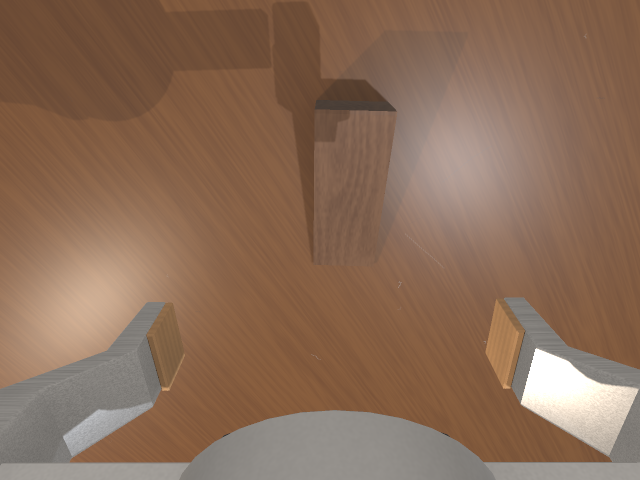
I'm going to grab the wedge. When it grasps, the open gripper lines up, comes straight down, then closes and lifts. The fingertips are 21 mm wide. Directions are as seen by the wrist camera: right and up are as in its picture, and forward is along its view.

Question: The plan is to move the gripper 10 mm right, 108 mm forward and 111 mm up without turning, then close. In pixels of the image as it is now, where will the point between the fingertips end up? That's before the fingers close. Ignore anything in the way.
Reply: (344, 96)

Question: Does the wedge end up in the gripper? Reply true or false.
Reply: true

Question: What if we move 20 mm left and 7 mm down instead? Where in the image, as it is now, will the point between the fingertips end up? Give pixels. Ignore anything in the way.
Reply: (268, 349)

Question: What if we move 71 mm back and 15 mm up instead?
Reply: (349, 335)

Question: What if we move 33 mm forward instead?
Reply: (330, 309)

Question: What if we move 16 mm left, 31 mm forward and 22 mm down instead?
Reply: (289, 366)

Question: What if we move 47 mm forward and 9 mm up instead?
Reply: (329, 284)

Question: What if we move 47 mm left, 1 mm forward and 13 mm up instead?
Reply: (184, 287)

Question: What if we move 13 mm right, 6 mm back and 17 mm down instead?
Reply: (378, 387)

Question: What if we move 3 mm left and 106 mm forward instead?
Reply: (321, 287)
